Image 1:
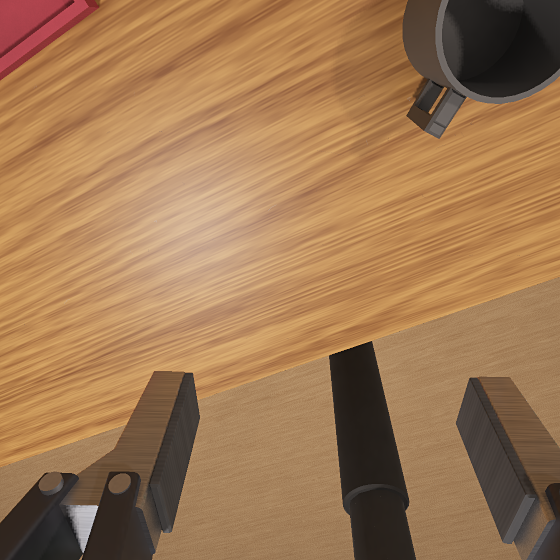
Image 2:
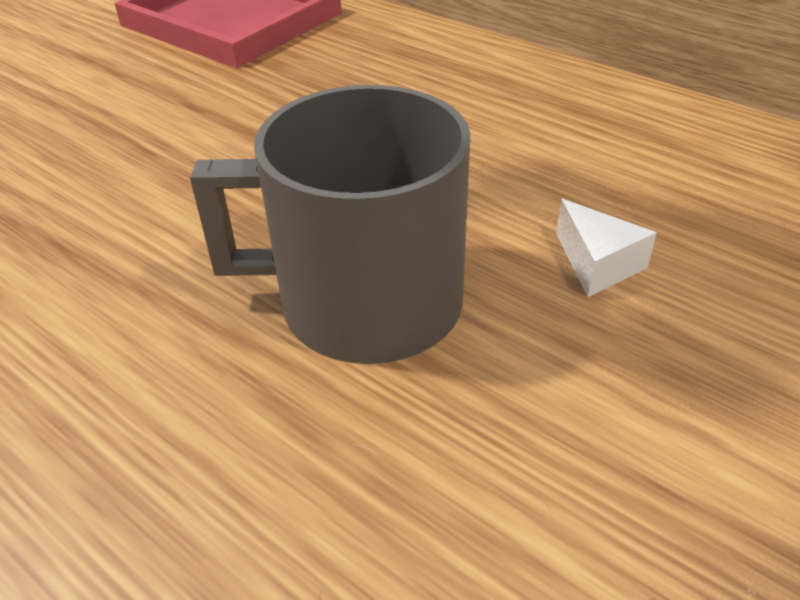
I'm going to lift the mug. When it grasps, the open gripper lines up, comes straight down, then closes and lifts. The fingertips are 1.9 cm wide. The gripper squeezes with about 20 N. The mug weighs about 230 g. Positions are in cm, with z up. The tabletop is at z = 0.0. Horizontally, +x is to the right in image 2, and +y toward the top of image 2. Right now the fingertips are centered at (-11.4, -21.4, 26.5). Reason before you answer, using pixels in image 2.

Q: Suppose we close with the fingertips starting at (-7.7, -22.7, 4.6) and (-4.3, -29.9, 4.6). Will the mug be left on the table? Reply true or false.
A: Open fingertips: (167, 167) and (212, 264)
Their height above the table: 4.6 cm
Way in: clear.
The fingers overlap it by 2.8 cm from their tips.
They meet a corner or a slope.
That's too steep for friction to hold.
Answer: true
